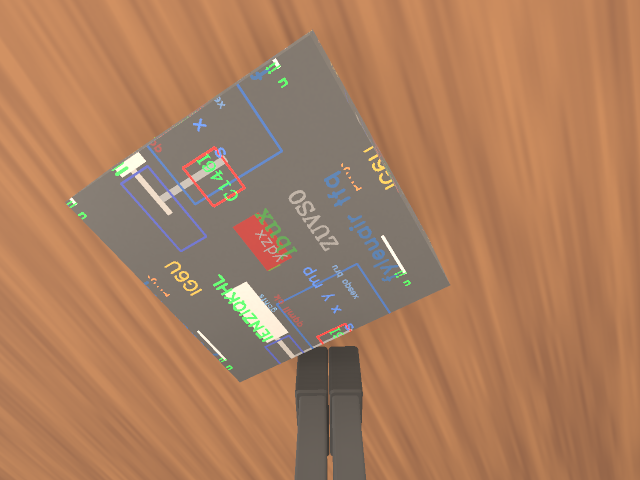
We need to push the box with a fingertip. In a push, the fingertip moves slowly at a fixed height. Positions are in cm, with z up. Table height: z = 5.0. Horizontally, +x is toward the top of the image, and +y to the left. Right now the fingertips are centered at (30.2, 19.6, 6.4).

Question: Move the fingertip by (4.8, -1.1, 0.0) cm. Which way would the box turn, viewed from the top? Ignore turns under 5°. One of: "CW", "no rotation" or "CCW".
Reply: CCW

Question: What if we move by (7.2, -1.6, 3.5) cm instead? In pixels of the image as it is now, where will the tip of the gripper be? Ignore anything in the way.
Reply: (455, 192)

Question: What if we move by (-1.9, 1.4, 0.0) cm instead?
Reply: (282, 422)

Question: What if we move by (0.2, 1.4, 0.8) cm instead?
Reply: (276, 395)
